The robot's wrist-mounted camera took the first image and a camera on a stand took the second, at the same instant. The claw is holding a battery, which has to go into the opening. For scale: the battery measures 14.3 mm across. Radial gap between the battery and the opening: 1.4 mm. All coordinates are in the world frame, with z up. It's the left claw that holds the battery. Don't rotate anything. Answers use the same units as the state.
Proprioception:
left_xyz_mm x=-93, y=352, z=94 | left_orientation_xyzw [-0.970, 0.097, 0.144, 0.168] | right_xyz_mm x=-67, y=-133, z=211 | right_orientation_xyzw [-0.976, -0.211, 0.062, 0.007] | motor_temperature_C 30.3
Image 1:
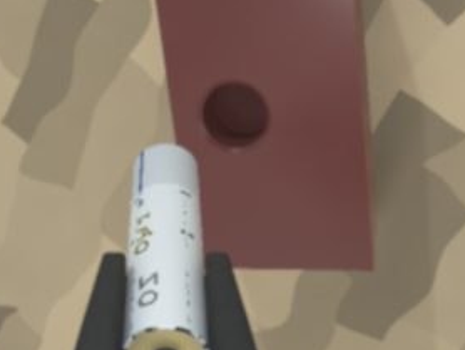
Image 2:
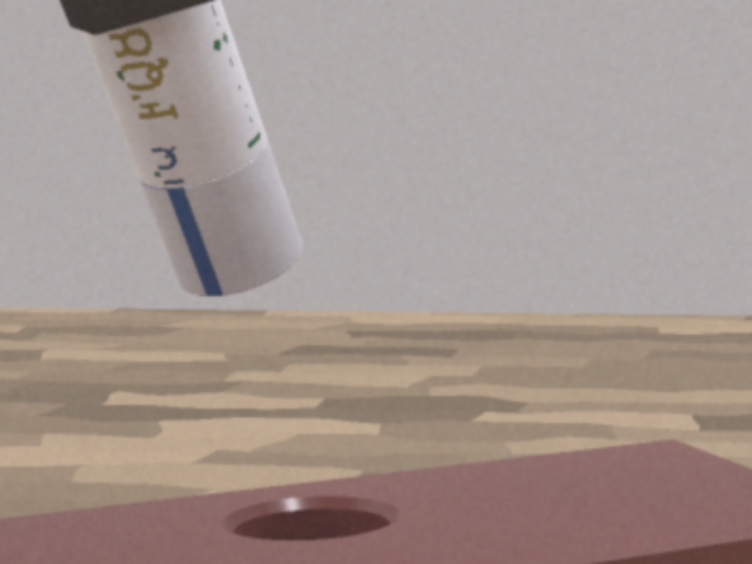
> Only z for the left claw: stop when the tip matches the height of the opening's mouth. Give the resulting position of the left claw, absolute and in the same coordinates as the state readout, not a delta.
x=-93, y=352, z=66
